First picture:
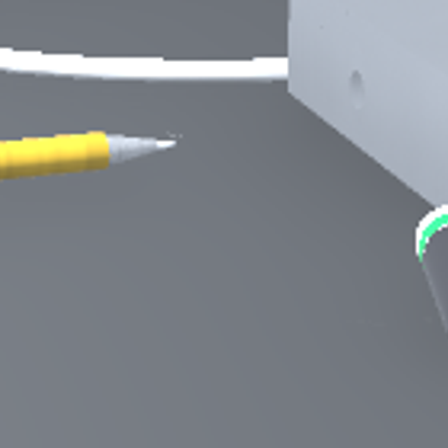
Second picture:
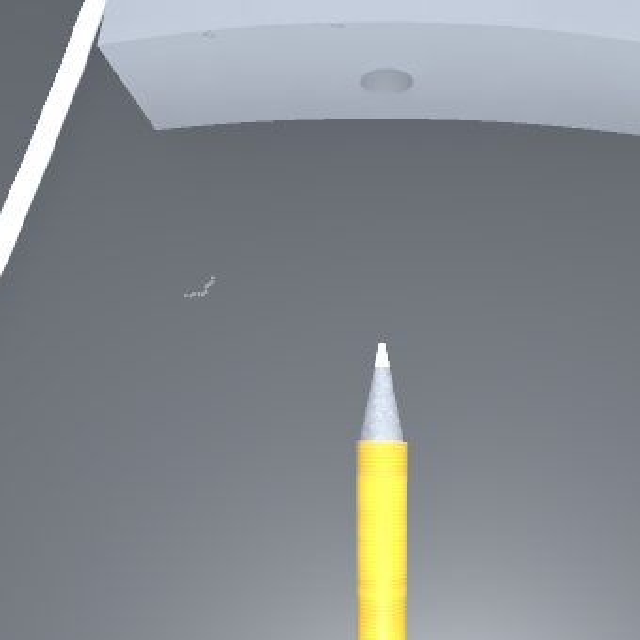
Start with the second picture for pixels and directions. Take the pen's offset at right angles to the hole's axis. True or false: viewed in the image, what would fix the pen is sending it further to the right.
True
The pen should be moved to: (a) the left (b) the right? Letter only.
b
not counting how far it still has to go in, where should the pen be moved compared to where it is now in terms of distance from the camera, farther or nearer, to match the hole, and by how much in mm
nearer, 8 mm
